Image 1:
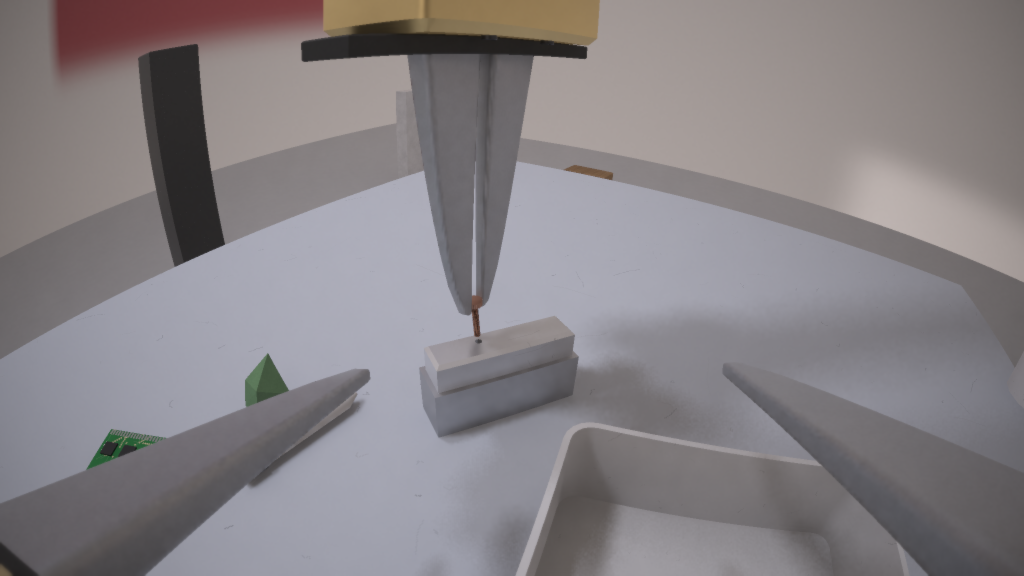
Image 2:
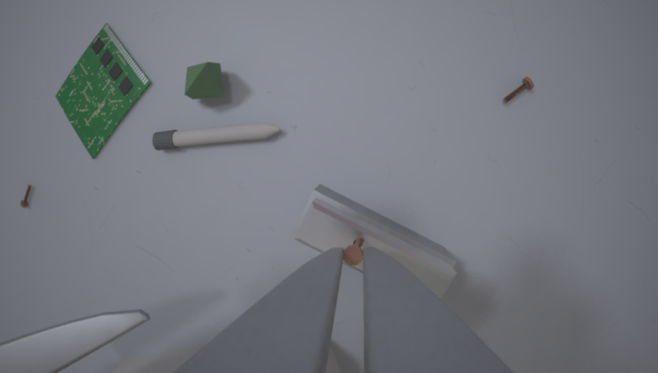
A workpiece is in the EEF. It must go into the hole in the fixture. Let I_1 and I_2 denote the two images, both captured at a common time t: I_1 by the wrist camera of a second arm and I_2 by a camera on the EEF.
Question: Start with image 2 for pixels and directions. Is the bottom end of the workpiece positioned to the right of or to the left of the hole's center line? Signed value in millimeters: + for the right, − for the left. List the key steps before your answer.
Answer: Leading end at [360, 240], hole at [357, 243]
Gap along the axis ≈ 1.9 mm
Pushed straight in, it lands at [360, 239]
Its miss has a component of 3.1 px to the right
Scale that way ≈ 2.48 px/mm
Offset = 3.1 / 2.48 = 1.2 mm
=> 1.2
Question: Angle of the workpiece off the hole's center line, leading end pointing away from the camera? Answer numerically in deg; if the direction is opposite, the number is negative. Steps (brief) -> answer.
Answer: Leading end at [360, 240]
10 mm back along its center line: [356, 247]
If it were straight, that would be at [360, 247]
The difference has a component of 0.4 px further from the camera
At about 2.59 px/mm, that's 0.4 / 2.59 = 0.2 mm
Its rear end leans asin(0.2 / 10) = 1° that way, so its leading end points nearer to the camera
=> -1
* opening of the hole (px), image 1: [478, 341]
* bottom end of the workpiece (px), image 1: [477, 335]
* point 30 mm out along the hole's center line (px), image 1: [478, 282]
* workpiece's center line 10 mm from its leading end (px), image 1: [475, 318]
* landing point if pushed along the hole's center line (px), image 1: [477, 338]
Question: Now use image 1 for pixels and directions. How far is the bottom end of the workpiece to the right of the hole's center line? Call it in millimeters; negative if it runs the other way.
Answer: -0.6
